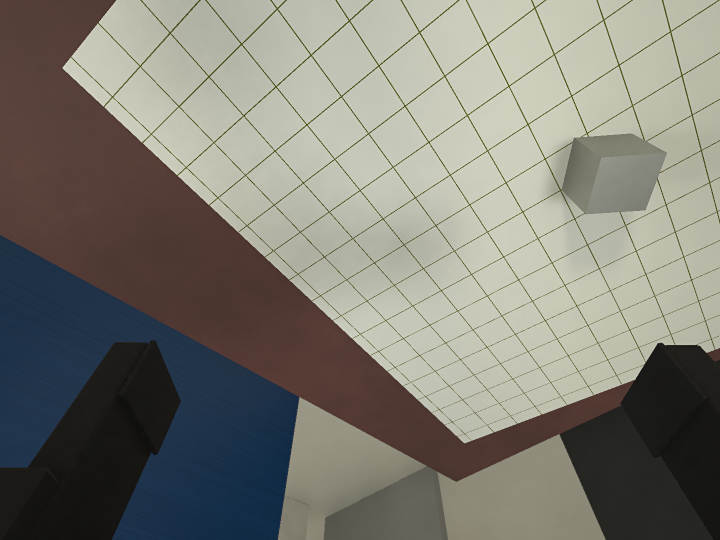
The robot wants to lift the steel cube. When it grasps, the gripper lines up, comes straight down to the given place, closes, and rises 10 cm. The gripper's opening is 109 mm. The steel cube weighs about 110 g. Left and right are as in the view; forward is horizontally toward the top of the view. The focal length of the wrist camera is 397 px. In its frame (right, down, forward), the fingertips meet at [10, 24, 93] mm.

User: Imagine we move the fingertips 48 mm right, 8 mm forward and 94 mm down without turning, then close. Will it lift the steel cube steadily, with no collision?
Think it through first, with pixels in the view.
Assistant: Open fingertips: [369, 179] and [634, 180]
Their height above the table: 17 mm
Way in: a finger hits the steel cube at [657, 161].
Answer: No
